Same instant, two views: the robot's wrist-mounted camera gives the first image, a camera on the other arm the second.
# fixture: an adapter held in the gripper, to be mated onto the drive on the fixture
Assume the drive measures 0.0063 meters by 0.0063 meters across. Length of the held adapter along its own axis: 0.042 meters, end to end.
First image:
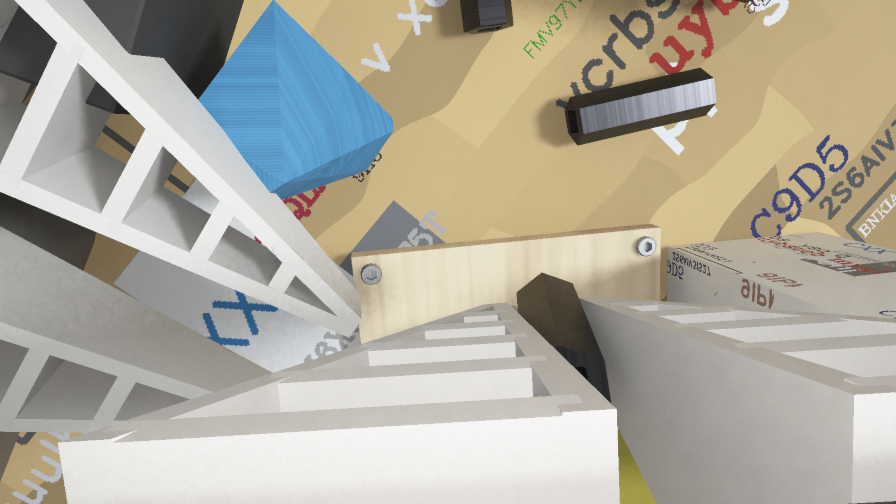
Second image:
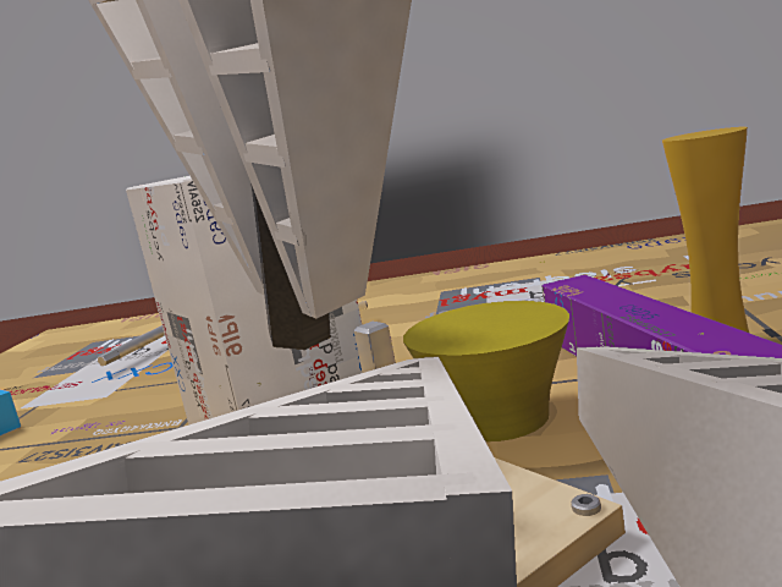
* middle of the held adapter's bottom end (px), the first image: (546, 302)
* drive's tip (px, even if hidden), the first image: (549, 374)
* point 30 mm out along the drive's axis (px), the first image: (598, 441)
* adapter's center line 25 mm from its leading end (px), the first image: (556, 345)
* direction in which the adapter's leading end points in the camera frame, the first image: [0.09, -0.23, 0.97]
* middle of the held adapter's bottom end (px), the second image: (299, 335)
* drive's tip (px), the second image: (370, 325)
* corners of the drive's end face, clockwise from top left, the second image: (355, 327), (372, 320), (385, 322), (367, 329)
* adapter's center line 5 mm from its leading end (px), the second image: (297, 315)
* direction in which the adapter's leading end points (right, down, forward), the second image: [0.04, 0.91, 0.40]
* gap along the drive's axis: 3.9 mm
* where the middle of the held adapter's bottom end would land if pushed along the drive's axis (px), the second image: (303, 352)
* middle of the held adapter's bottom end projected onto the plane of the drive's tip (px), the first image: (541, 297)
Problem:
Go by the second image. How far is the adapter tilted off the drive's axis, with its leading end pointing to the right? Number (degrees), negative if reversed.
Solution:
-6.7
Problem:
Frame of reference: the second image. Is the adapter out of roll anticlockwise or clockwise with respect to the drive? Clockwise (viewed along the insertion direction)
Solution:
anticlockwise
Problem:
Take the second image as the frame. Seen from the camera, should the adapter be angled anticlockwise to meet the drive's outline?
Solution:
No
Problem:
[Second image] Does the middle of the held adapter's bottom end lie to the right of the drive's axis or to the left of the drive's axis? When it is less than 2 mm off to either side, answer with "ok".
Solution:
left
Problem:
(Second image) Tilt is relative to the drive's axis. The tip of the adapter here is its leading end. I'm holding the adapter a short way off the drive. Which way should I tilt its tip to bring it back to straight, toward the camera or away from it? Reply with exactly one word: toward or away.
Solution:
toward
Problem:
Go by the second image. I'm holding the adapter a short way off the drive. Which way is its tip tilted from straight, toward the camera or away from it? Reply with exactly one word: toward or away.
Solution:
away
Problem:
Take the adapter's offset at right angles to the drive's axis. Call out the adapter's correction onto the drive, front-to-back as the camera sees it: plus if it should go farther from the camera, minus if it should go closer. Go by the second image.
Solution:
+10.9 mm
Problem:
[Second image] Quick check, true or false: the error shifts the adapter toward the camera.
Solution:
True
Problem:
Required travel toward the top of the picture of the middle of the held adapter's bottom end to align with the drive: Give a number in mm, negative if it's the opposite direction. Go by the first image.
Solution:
-19.5
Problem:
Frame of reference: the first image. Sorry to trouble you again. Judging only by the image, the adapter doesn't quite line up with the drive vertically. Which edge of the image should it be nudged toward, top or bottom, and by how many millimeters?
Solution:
Bottom, 19.5 mm
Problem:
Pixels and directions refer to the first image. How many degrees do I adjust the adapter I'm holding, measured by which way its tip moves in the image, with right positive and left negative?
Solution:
-13.2°
